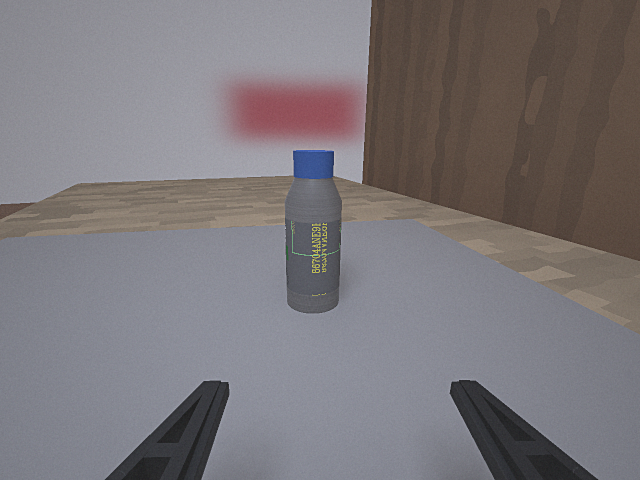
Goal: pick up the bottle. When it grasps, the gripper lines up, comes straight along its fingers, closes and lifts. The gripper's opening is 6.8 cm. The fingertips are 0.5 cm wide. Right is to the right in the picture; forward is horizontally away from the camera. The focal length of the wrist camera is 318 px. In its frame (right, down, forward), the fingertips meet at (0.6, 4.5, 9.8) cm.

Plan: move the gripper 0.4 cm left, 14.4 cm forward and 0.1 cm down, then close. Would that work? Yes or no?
Yes
